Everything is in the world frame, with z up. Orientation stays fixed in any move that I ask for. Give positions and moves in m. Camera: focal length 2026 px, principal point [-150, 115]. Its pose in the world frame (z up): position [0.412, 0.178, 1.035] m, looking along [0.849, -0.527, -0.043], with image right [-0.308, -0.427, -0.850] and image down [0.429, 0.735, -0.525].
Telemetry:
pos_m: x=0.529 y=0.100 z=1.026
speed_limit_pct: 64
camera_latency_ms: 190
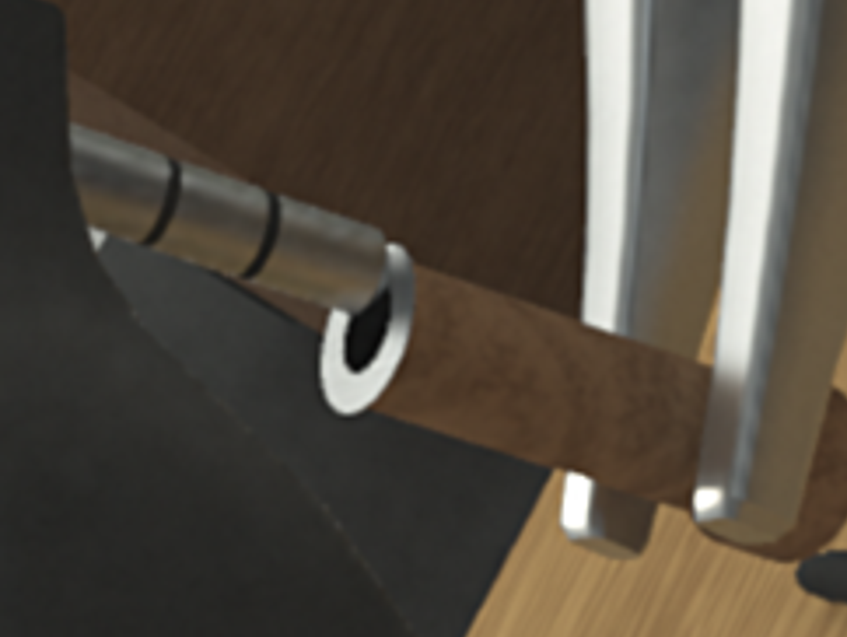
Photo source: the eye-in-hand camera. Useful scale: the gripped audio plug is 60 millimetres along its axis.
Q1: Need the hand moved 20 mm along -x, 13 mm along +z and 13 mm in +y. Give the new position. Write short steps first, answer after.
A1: Now at x=0.529 y=0.100 z=1.026
Move by x=-0.020 y=0.013 z=0.013
x: 0.529 - 0.020 = 0.509
y: 0.100 + 0.013 = 0.113
z: 1.026 + 0.013 = 1.039
Answer: x=0.509 y=0.113 z=1.039
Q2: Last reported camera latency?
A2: 190 ms
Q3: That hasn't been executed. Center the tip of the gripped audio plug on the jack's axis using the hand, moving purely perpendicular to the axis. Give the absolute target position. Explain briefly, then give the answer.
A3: Now at x=0.529 y=0.100 z=1.026
Move by x=0.002 y=0.003 z=-0.001
x: 0.529 + 0.002 = 0.531
y: 0.100 + 0.003 = 0.103
z: 1.026 - 0.001 = 1.025
Answer: x=0.531 y=0.103 z=1.025
